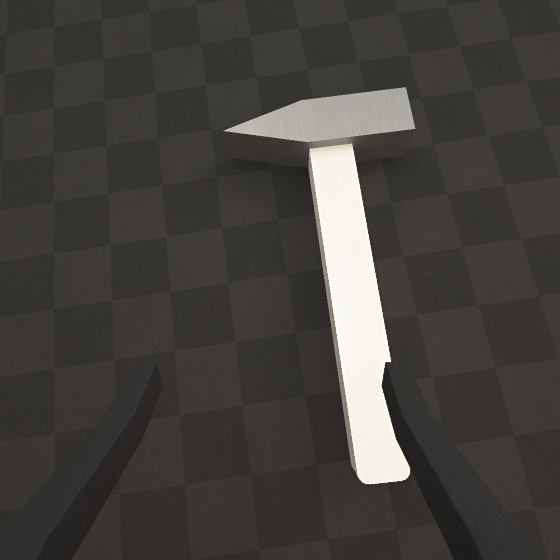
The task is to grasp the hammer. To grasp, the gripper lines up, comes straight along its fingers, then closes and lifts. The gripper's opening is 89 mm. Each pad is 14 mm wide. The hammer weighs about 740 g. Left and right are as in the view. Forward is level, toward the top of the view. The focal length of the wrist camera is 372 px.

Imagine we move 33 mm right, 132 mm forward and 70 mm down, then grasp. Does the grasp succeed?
Yes.

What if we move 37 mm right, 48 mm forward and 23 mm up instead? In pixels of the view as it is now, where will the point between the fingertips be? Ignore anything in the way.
(367, 239)

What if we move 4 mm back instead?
(270, 384)

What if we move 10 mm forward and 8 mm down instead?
(271, 349)

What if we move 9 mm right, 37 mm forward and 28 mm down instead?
(293, 297)
